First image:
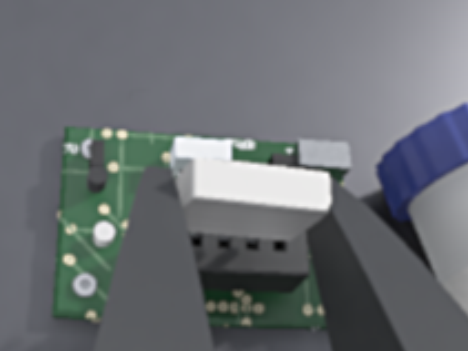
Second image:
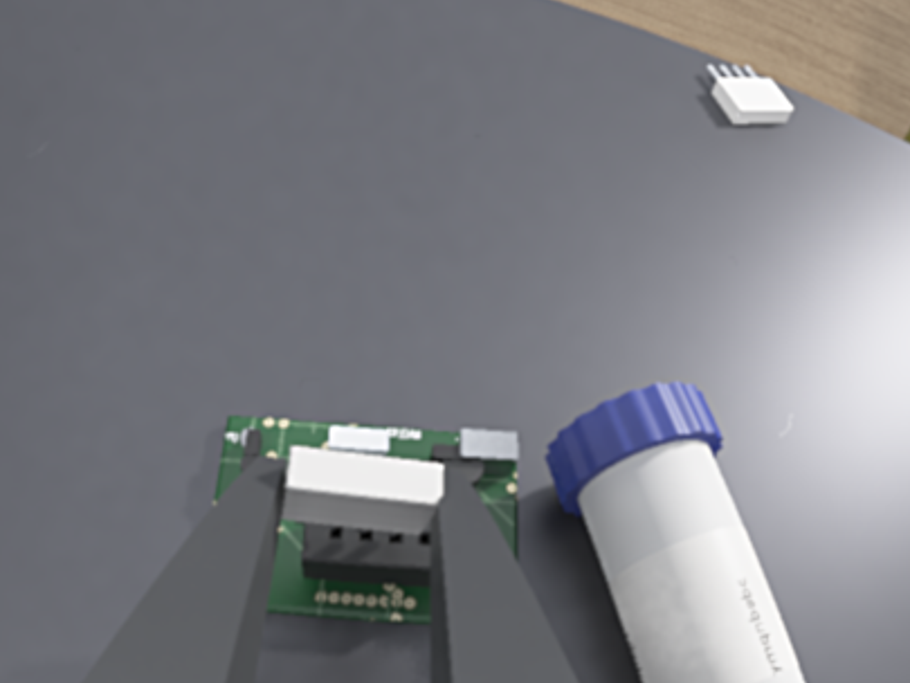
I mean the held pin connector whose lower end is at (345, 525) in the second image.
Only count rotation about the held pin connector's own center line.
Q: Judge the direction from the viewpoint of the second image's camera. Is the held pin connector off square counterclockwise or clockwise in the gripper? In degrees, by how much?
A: 0 degrees
